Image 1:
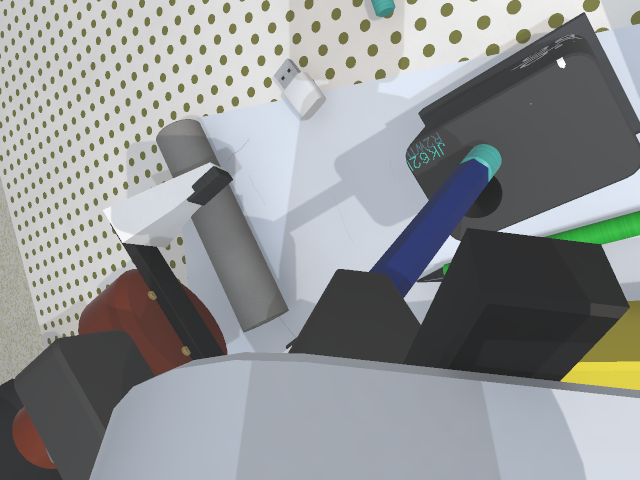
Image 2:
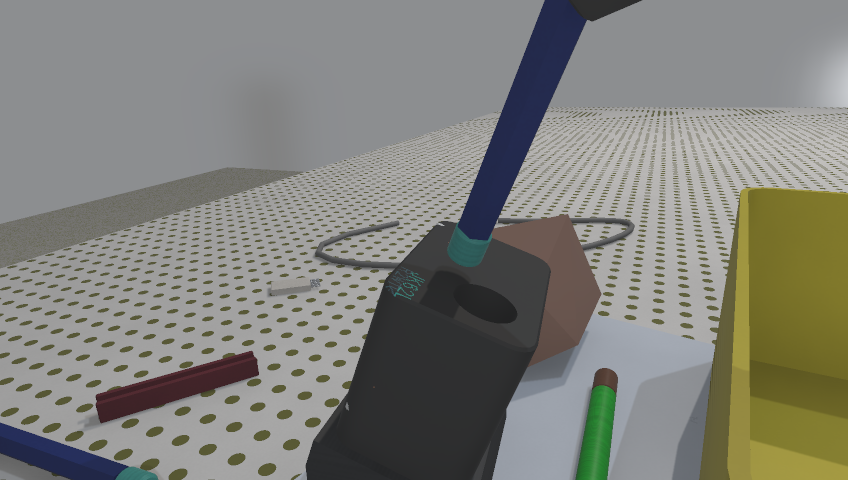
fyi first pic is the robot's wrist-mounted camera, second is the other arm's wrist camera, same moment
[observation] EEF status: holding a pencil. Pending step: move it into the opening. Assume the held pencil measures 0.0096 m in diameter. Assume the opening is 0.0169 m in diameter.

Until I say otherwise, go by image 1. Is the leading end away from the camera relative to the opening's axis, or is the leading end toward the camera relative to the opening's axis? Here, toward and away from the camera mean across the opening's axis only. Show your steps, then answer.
Image 1: leading end at (486, 157), opening at (474, 193)
Image 2: leading end at (463, 256), opening at (485, 302)
Let g be the gap along the axis, d the offset away from image 1's camera, and s the offset to the right in image 1
s ≈ -0.3 mm
In image 1 it looks -11.2 mm out along the axis: 0.37 g + 0.93 d = -11.2
In image 2 it looks 8.9 mm out along the axis: 0.89 g - 0.33 d + 0.32 s = 8.9
Solving: g = 4.9 mm, d = -14.0 mm
Answer: Toward

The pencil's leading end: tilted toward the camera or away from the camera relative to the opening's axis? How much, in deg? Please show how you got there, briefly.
If it were straight, the pencil would be seen about 18° from end-on
It's seen about 33° from end-on
Its rear end leans 33 - 18 = 15° away from the camera, so its leading end points toward the camera
Answer: Toward, 15 degrees
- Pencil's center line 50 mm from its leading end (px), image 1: (410, 253)
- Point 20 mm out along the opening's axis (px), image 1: (465, 218)
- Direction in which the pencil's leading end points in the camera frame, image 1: [0.56, -0.55, 0.62]
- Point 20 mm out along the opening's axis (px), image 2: (515, 232)
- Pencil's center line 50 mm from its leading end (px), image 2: (535, 83)
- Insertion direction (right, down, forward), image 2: [-0.31, 0.87, 0.39]
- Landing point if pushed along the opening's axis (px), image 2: (457, 272)
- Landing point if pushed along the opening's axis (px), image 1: (488, 152)

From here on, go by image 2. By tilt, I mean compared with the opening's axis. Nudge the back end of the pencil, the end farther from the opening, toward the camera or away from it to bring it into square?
Away from it
